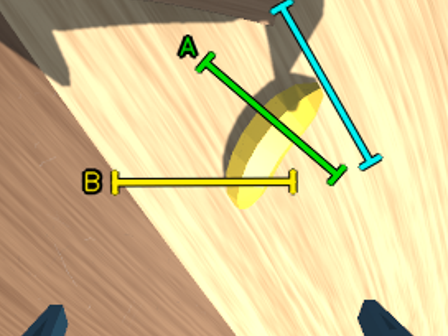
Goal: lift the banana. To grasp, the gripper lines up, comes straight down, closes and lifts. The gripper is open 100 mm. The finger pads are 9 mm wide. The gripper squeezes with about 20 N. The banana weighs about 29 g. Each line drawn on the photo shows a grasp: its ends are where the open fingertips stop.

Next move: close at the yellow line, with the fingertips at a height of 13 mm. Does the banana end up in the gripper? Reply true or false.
false
